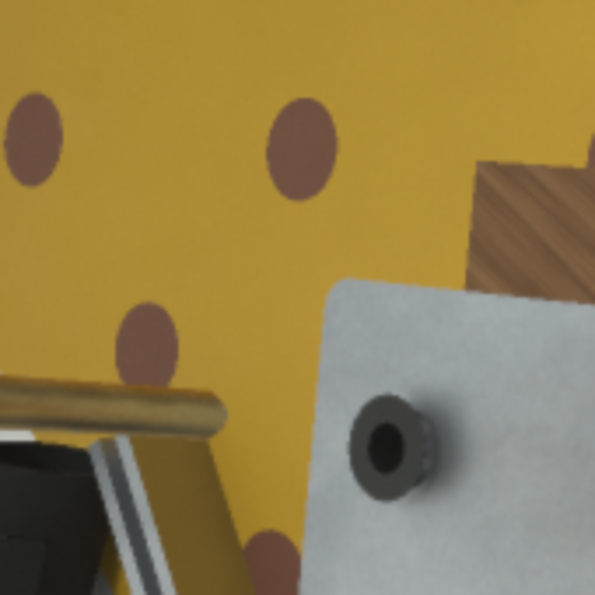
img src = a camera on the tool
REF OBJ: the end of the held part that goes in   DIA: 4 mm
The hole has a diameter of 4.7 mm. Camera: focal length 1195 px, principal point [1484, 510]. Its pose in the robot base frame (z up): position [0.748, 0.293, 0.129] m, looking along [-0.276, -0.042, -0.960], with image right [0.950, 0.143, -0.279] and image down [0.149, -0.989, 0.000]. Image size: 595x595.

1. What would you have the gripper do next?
Move the held part 2 mm toward the bottom of the picture and 2 mm nearer to the camera. Then slide it straight in.
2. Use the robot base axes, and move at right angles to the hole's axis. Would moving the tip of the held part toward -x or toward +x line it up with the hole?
+x
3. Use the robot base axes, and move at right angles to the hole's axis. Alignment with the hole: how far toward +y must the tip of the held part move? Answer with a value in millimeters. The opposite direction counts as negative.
-2
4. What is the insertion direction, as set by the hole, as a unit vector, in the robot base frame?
[0.00, 0.00, -1.00]
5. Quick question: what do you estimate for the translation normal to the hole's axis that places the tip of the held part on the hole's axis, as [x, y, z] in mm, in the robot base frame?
[2.6, -1.8, 0.0]
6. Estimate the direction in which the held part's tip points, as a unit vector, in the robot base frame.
[0.00, 0.00, -1.00]
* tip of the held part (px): [215, 415]
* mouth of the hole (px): [386, 448]
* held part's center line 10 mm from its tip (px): [40, 404]
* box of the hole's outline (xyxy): [368, 422, 405, 474]
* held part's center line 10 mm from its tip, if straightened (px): [40, 404]
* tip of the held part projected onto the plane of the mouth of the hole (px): [369, 424]
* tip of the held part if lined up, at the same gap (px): [234, 441]
